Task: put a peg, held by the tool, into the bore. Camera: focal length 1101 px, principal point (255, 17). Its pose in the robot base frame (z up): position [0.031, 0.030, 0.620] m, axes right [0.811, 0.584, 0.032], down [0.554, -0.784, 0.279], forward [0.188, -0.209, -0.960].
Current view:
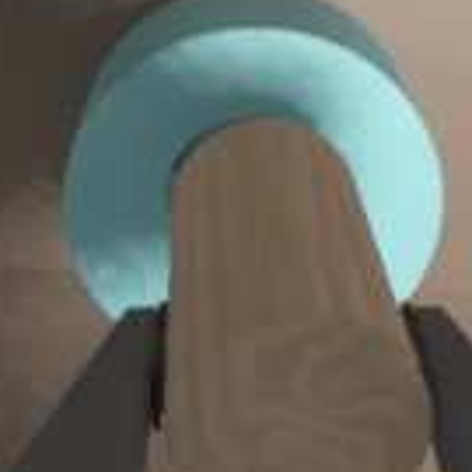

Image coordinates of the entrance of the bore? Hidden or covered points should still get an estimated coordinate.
(252, 200)

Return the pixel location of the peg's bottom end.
(265, 206)

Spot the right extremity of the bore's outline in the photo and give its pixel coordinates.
(340, 192)

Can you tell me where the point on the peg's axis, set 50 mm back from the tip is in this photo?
(296, 412)

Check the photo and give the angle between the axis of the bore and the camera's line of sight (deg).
26°

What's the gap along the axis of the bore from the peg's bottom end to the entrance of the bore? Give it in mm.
12 mm

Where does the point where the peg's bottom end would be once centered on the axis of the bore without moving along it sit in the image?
(255, 233)

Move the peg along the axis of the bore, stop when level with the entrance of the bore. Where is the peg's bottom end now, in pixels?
(262, 174)

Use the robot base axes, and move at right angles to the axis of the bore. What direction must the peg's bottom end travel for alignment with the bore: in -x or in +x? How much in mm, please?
+x, 1 mm

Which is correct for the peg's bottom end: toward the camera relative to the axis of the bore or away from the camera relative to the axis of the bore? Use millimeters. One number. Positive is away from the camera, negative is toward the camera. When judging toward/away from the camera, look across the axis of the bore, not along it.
-4

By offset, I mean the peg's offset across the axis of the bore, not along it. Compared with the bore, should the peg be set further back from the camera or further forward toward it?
Further back

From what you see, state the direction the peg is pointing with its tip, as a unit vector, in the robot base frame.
[-0.02, -0.02, -1.00]

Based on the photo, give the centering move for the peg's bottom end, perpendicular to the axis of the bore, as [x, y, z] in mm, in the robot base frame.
[1.4, -4.6, 0.0]

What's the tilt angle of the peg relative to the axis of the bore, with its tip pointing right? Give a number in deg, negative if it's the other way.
-2

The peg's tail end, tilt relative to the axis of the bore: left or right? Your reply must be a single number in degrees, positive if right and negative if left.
2

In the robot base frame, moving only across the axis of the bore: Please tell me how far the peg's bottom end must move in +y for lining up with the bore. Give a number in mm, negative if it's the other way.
-5

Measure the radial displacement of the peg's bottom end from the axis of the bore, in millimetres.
5 mm
